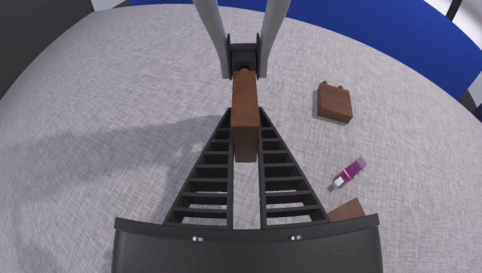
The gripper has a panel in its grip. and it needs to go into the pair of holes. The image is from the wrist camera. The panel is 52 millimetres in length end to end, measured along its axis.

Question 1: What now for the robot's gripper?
It's lined up and straight, so push it straight in.

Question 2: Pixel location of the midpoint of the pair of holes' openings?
(244, 81)

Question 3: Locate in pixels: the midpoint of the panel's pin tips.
(244, 83)

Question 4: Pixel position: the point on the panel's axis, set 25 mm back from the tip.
(244, 109)

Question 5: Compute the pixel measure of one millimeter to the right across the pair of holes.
1.4

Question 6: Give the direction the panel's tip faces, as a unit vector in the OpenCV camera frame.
[0.00, -0.83, 0.56]

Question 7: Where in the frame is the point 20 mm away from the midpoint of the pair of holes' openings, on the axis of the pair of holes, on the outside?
(244, 101)

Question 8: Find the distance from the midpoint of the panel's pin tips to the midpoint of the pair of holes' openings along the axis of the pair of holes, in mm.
2

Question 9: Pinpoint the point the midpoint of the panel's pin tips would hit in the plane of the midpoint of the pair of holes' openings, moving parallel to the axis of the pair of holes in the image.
(244, 81)

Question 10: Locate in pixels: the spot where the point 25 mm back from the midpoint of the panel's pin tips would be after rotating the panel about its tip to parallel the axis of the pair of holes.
(244, 109)
